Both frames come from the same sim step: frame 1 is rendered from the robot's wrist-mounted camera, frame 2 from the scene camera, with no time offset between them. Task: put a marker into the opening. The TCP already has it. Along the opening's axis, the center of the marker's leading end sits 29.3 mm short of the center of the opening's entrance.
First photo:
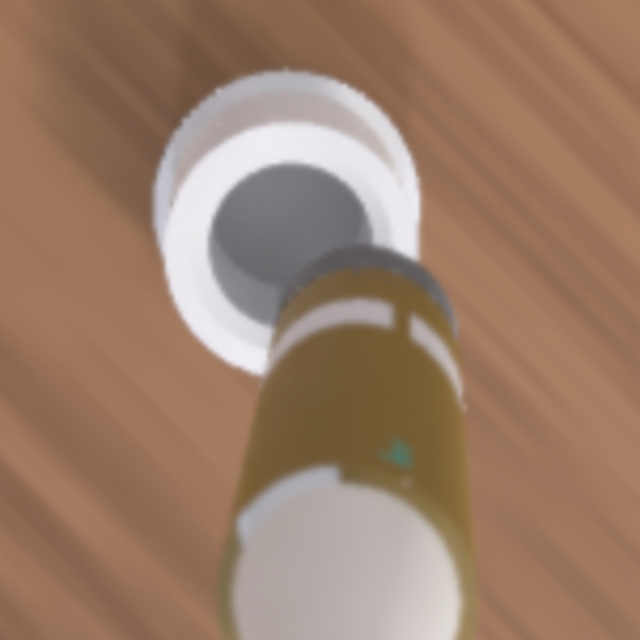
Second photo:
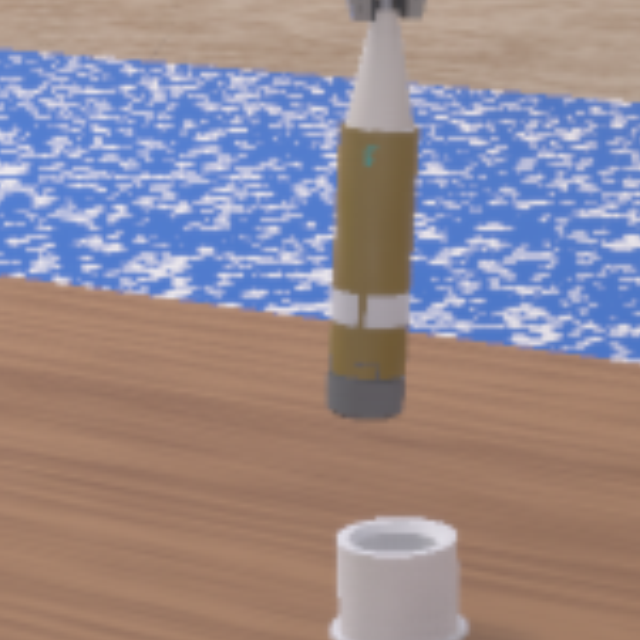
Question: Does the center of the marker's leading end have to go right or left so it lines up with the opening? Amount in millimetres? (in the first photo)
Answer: 6.3 mm left
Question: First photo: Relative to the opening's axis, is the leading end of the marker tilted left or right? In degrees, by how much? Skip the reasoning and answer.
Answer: 4.6° right
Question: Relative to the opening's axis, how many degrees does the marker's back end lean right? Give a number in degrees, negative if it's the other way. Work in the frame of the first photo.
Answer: -4.6
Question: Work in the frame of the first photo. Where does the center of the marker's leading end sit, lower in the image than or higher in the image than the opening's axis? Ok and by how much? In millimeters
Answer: 0.7 mm lower
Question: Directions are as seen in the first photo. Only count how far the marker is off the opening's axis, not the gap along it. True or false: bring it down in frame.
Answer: False
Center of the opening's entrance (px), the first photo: (291, 250)
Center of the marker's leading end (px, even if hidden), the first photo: (366, 334)
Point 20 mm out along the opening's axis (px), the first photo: (296, 299)
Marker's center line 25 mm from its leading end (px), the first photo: (359, 418)
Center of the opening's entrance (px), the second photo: (396, 536)
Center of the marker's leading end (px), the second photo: (364, 411)
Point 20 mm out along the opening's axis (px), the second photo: (394, 450)
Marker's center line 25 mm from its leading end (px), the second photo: (370, 299)
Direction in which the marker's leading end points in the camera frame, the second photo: [-0.07, 0.94, 0.33]
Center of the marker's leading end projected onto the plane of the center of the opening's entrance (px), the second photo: (368, 538)
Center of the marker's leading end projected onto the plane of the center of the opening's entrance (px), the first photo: (349, 257)
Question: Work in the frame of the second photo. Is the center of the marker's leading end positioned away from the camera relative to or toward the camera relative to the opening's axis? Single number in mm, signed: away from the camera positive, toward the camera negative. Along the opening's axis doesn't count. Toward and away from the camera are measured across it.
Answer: -0.5
